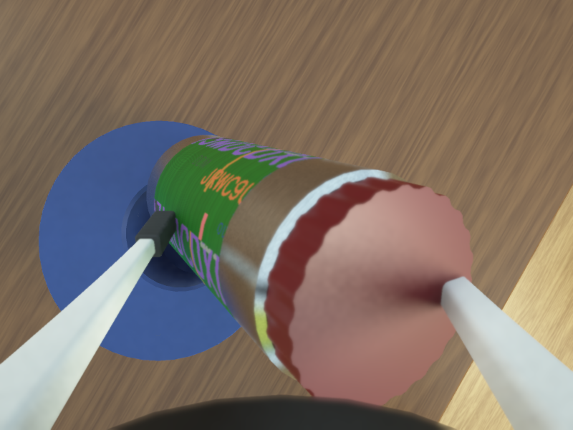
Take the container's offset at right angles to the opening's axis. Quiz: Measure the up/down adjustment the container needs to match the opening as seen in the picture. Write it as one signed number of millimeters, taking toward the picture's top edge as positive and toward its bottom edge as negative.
-21.4 mm
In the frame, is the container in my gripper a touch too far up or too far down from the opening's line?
up
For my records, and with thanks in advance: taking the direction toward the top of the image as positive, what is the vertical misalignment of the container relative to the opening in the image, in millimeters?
+21.4 mm
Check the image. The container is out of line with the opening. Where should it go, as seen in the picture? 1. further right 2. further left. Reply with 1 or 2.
2
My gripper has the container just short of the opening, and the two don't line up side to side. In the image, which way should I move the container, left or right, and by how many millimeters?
Left, 18.1 mm
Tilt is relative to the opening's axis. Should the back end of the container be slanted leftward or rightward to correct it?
It should be slanted leftward.
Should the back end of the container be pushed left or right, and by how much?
Left, 29°
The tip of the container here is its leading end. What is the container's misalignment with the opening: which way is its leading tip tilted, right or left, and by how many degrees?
Left, 29 degrees
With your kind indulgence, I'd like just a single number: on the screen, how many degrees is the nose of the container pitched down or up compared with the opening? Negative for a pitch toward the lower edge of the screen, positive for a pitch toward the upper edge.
+15°
